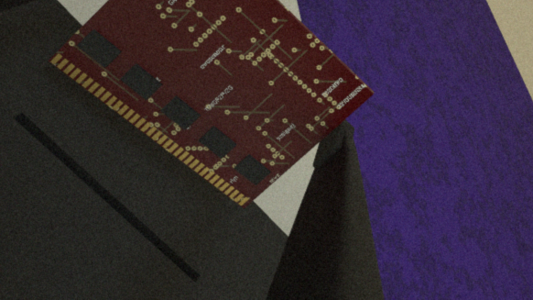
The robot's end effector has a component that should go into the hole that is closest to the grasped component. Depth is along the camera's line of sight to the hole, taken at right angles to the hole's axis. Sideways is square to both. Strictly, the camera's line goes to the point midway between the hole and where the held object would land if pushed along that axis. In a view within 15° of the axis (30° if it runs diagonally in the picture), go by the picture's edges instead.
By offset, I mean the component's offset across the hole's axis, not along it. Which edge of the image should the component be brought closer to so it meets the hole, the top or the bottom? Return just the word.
bottom
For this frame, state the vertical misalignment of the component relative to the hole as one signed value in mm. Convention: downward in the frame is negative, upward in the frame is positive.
+9.3 mm
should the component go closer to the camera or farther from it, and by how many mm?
closer to the camera, 9.9 mm
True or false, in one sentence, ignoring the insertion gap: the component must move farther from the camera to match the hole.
False, it must not move farther from the camera.
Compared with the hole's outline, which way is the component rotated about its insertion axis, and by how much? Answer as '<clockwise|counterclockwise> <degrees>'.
counterclockwise 3
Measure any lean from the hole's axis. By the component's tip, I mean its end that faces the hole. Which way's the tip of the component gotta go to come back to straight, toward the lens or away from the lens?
Away
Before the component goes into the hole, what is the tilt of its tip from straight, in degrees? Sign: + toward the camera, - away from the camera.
+14°
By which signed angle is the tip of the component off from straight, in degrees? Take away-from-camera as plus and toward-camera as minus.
-14°
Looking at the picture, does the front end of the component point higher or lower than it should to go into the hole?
lower
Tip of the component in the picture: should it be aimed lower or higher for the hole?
higher
